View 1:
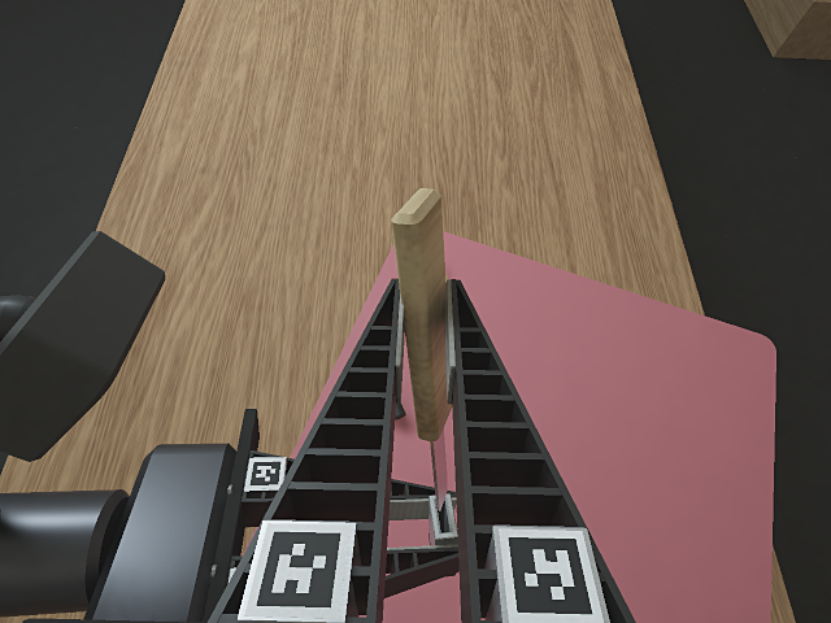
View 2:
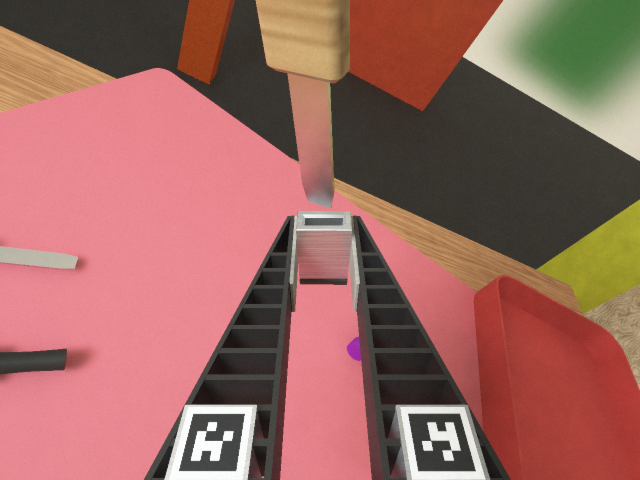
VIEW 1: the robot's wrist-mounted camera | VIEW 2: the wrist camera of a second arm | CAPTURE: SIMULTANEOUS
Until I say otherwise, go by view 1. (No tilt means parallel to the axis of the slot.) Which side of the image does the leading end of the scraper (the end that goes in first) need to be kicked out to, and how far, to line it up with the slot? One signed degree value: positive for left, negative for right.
4°
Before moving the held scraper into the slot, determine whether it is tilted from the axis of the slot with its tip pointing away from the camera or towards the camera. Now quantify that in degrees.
towards, 3°
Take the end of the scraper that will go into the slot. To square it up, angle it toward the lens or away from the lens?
Away from the lens
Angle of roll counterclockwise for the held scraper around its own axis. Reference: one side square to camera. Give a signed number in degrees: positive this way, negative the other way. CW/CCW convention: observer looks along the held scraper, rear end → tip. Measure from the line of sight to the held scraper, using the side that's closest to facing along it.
-22
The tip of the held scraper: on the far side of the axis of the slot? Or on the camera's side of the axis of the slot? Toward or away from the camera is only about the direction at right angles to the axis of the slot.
far side
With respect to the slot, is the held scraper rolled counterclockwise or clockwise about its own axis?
clockwise
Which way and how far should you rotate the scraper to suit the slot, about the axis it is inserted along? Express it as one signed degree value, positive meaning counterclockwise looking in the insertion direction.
+27°
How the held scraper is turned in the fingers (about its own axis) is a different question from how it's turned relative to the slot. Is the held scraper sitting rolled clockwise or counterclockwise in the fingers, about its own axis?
clockwise
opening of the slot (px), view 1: (443, 515)
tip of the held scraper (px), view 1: (442, 501)
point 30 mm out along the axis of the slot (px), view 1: (444, 474)
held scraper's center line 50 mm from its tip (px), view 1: (435, 419)
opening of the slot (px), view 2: (324, 219)
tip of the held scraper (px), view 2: (319, 204)
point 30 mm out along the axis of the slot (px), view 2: (324, 152)
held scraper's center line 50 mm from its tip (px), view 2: (307, 67)
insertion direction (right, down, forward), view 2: [0.00, 0.66, 0.75]
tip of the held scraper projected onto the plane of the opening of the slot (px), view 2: (319, 219)
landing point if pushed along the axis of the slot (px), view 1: (442, 511)
